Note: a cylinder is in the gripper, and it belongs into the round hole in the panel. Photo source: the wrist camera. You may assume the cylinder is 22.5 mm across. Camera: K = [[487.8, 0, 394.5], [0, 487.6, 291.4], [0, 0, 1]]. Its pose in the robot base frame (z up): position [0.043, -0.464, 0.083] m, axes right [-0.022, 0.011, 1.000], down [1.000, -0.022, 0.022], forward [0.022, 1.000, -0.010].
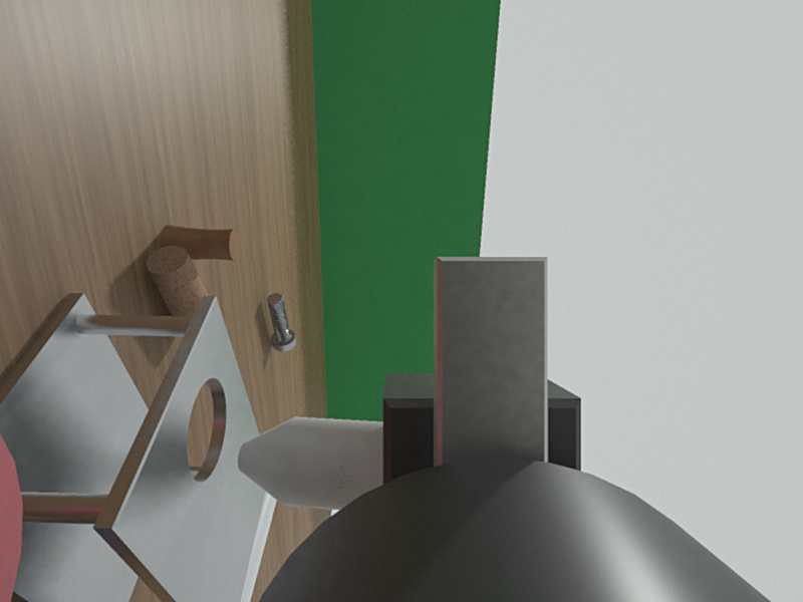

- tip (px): (244, 456)
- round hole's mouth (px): (208, 428)
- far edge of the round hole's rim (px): (225, 430)
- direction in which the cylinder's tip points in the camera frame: [-0.99, -0.02, 0.14]
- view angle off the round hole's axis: 70°
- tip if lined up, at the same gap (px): (226, 429)
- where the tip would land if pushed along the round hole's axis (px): (227, 456)
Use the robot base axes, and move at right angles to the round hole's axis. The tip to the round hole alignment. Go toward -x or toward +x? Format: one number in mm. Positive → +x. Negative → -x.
-12
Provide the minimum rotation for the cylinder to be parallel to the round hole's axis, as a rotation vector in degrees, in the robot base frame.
[-7, 0, 0]
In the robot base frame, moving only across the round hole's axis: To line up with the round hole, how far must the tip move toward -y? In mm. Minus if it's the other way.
+14
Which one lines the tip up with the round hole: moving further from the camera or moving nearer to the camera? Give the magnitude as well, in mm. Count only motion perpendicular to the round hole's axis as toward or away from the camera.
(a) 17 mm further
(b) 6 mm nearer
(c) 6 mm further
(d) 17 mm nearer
d
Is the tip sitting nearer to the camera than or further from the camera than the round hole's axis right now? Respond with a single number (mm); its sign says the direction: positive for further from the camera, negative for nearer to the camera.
+17
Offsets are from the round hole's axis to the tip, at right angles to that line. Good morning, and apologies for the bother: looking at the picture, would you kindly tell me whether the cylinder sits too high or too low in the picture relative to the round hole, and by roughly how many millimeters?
Too low, by 7 mm
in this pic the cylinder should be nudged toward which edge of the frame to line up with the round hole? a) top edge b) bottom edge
a
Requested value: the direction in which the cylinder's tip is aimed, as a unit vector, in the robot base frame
[0.00, 0.13, -0.99]
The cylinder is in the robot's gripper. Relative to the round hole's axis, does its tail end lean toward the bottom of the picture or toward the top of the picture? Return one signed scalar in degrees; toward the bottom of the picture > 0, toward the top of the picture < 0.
+2
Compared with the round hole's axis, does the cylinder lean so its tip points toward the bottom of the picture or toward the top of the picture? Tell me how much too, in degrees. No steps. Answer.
up, 2°
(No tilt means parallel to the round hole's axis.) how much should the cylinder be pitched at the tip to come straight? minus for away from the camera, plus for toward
+7°
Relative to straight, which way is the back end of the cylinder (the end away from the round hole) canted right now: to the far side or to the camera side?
Camera side
